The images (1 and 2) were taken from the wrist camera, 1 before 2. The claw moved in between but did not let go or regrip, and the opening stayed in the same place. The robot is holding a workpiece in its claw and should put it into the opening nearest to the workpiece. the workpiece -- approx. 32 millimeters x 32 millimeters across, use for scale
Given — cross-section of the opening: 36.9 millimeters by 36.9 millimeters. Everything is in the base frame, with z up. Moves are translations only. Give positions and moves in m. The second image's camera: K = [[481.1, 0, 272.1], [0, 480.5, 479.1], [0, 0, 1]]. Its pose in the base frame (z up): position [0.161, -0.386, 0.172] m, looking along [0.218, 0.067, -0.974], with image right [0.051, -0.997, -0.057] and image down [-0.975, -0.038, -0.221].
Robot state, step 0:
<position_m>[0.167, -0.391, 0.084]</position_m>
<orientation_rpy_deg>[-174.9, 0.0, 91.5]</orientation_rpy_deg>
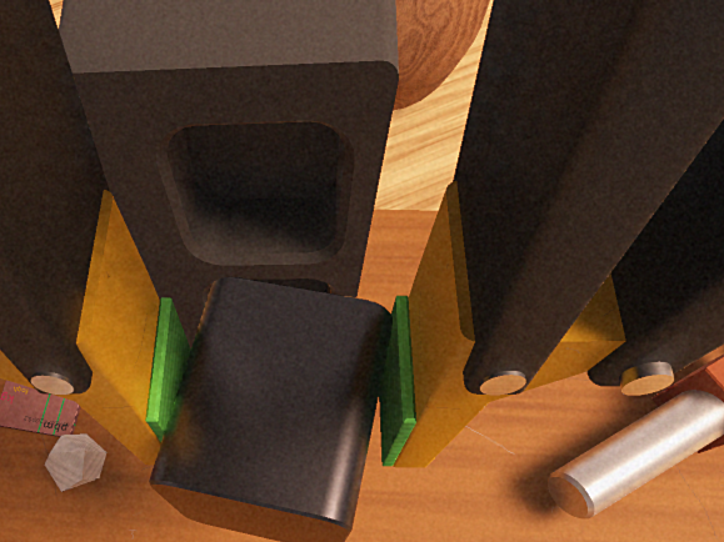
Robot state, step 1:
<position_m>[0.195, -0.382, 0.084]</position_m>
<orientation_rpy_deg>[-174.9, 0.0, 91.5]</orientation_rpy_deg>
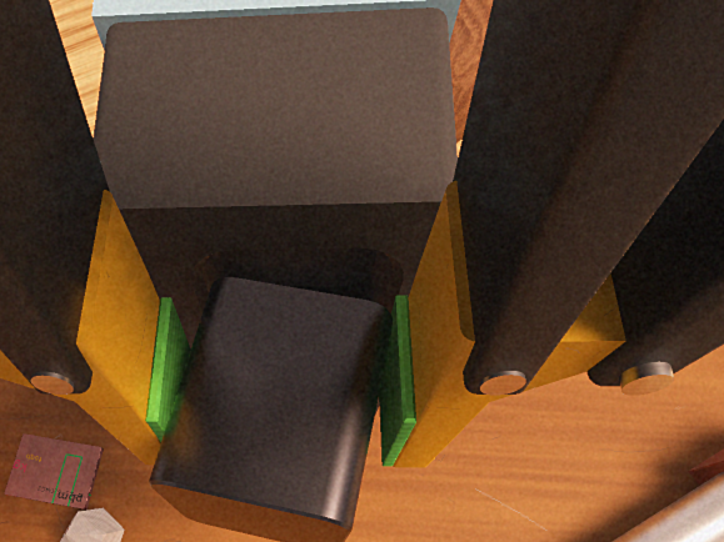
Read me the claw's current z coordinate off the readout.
0.084 m
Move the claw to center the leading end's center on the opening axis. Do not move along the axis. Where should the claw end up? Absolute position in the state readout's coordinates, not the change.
[0.195, -0.381, 0.075]
